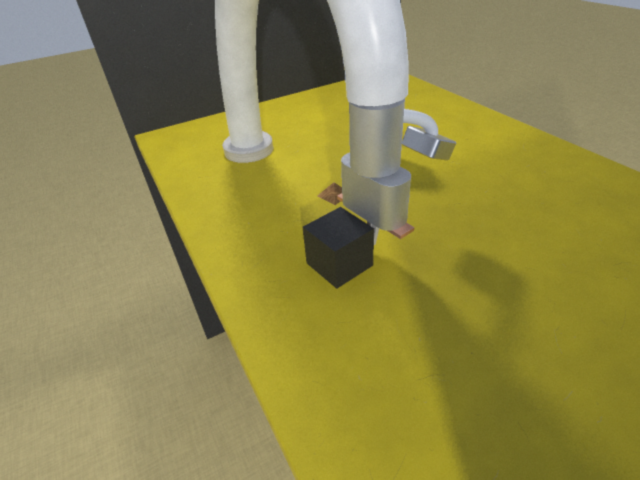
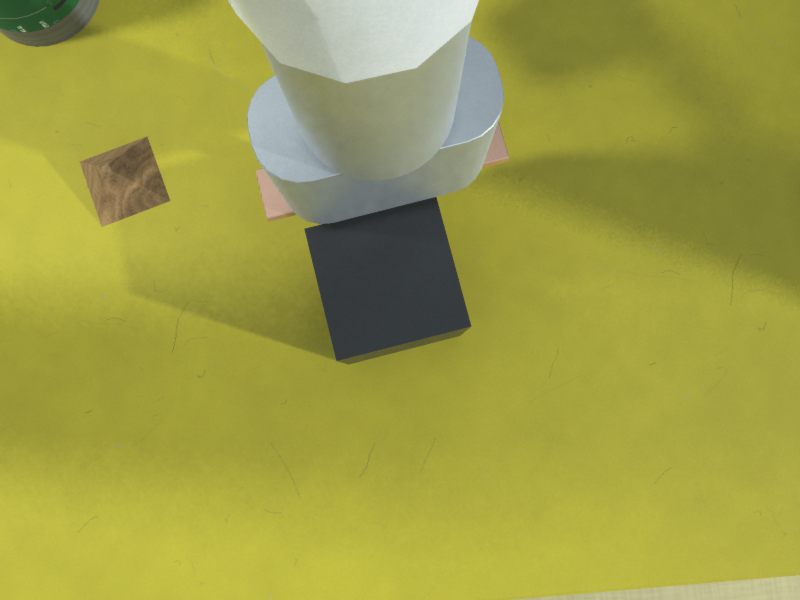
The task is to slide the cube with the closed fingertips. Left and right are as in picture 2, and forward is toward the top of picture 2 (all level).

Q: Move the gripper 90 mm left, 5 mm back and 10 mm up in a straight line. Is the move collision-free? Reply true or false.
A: true
